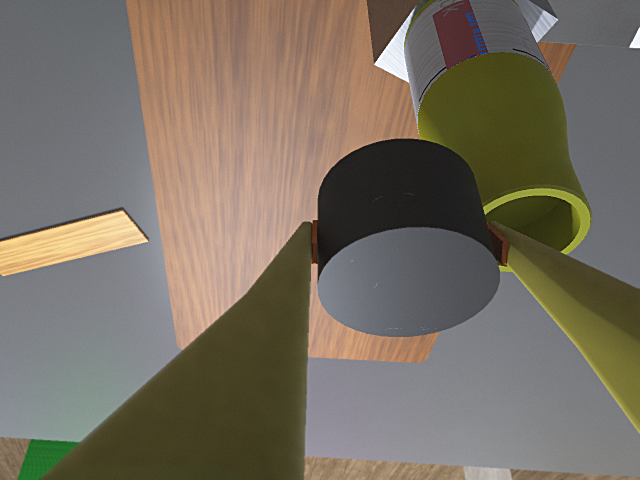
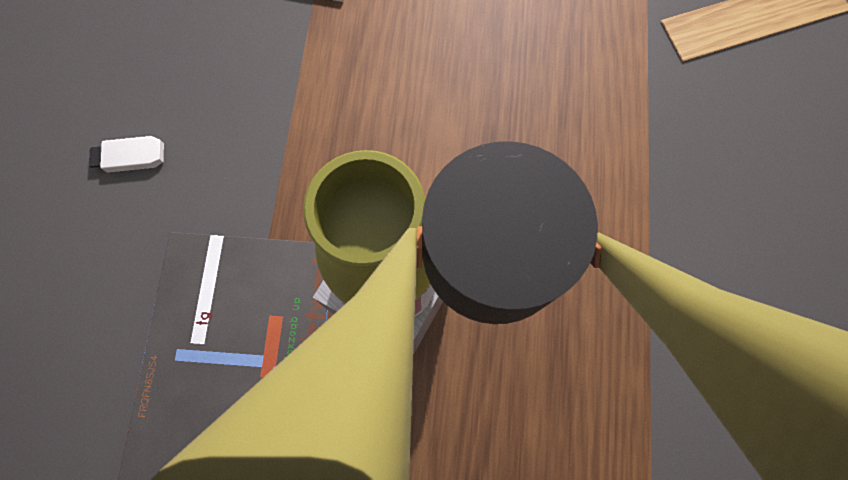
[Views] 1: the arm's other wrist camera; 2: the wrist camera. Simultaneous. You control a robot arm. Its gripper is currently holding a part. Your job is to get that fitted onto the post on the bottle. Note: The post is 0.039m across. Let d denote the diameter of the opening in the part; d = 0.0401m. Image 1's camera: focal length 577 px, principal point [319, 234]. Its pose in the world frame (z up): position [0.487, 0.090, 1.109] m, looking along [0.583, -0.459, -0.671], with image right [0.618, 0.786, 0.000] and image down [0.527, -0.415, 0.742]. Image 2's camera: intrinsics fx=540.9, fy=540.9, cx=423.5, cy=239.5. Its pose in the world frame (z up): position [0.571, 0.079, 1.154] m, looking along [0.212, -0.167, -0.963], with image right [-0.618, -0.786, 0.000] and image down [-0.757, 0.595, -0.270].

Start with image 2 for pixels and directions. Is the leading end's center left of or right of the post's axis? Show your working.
Leading end at [494, 252], post at [364, 205]
Gap along the axis ≈ 1.5 mm
Pushed straight on, it lands at [493, 253]
Its miss has a component of 130.8 px right
Scale that way ≈ 3.19 px/mm
Offset = 130.8 / 3.19 = 41.0 mm
=> Right

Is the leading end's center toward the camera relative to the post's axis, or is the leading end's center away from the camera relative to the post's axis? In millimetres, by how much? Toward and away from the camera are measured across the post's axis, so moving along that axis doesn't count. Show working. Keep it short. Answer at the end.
Image 2: leading end at [494, 252], post at [364, 205]
Image 1: leading end at [396, 200], post at [524, 233]
Let g be the gap along the axis, d the offset away from image 2's camera, and s the offset to the right in image 2
s ≈ 41.0 mm
In image 2 it looks -25.4 mm out along the axis: 0.35 g + 0.88 d - 0.32 s = -25.4
In image 1 it looks -18.8 mm out along the axis: 0.77 g + 0.56 d - 0.29 s = -18.8
Solving: g = 1.7 mm, d = -14.6 mm
=> Toward, 14.6 mm
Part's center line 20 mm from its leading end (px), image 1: [403, 254]
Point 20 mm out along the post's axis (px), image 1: [542, 286]
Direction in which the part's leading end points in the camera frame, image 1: [0.00, -0.74, 0.67]
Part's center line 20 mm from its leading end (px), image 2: [503, 233]
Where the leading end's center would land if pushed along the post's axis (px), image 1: [395, 196]

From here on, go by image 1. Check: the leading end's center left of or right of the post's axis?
Left

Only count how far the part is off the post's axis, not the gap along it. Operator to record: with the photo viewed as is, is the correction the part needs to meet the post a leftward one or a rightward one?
Rightward
